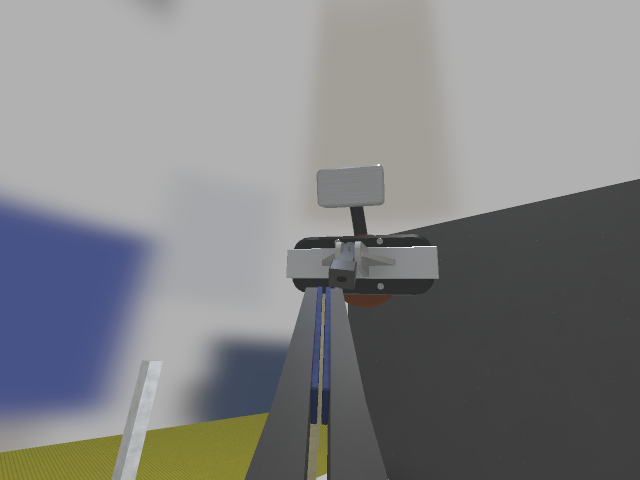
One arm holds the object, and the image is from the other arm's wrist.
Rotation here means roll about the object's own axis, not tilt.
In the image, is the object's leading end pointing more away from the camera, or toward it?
toward
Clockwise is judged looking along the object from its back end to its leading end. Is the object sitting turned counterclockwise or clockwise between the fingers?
counterclockwise
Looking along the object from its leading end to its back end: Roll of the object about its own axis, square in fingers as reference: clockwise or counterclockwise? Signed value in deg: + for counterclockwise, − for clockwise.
-7
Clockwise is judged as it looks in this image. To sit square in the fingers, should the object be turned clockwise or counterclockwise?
counterclockwise
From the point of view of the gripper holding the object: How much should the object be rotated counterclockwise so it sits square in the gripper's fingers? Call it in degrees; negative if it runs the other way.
-7
